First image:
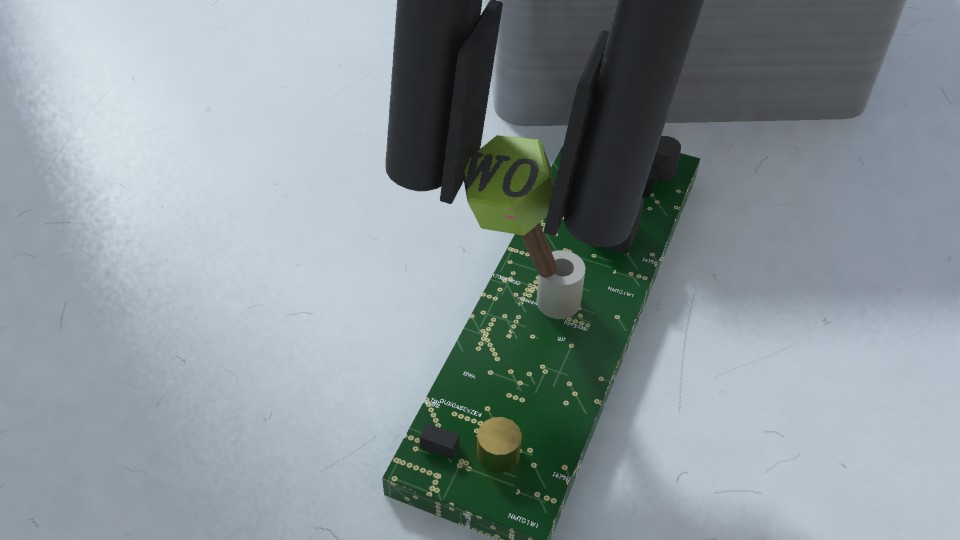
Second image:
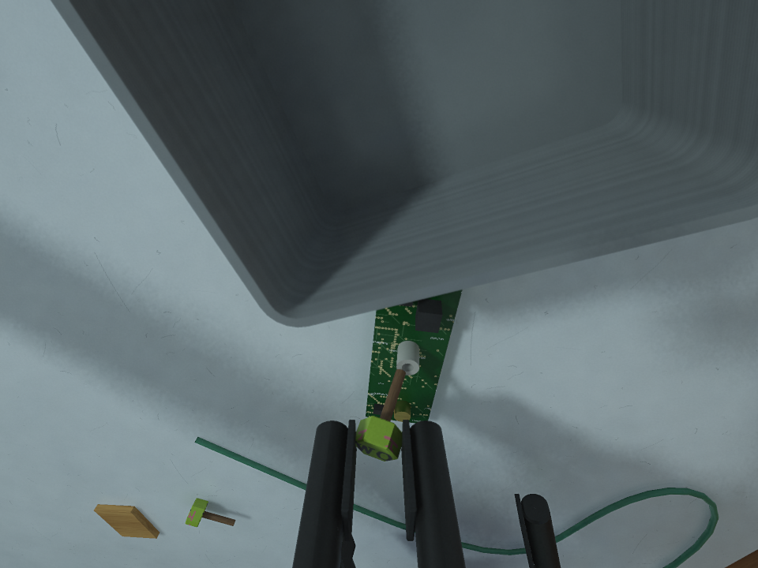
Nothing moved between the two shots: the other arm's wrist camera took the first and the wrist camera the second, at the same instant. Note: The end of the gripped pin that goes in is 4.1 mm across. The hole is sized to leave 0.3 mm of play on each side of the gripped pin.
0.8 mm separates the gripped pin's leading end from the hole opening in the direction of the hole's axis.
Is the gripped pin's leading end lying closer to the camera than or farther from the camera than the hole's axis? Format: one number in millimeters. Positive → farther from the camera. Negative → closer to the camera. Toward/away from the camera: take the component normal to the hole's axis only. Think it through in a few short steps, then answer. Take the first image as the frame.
The first image: tip at (547,268), hole at (562,267)
The second image: tip at (400,372), hole at (407,367)
Let g be the gap along the axis, d the offset away from the first image's camera, and s the offset to the right in the first image
s ≈ -2.9 mm
In the first image it looks -0.5 mm out along the axis: 0.66 g + 0.75 d + 0.01 s = -0.5
In the second image it looks 1.9 mm out along the axis: 0.73 g - 0.67 d - 0.11 s = 1.9
Solving: g = 0.9 mm, d = -1.4 mm
=> -1.4

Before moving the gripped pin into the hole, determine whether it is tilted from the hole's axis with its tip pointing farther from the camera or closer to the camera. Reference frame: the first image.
farther

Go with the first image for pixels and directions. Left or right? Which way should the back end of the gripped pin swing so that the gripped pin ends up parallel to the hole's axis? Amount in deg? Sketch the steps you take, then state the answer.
Tip at (547,268)
30 mm back along its center line: (506,175)
If it were straight, that would be at (558,152)
The difference has a component of 48.7 px left
At about 5.88 px/mm, that's 48.7 / 5.88 = 8.3 mm
Its back end leans asin(8.3 / 30) = 16° that way, so its tip points right
=> right, 16°

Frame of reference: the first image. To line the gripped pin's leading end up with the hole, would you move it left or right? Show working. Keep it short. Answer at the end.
Tip at (547,268), hole at (562,267)
Gap along the axis ≈ 0.8 mm
Pushed straight in, it lands at (546,271)
Its miss has a component of 15.0 px left
Scale that way ≈ 5.16 px/mm
Offset = 15.0 / 5.16 = 2.9 mm
=> right
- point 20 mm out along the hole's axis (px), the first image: (570,193)
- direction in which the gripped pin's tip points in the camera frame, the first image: [0.28, 0.52, 0.80]
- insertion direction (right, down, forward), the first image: [-0.01, 0.66, 0.75]
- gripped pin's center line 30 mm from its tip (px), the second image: (376,446)
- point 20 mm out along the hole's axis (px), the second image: (406,410)
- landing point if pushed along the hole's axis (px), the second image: (401,370)

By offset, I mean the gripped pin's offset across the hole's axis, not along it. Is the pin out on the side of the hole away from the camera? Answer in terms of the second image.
Yes

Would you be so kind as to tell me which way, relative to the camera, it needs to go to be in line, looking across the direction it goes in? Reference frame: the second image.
Toward the camera
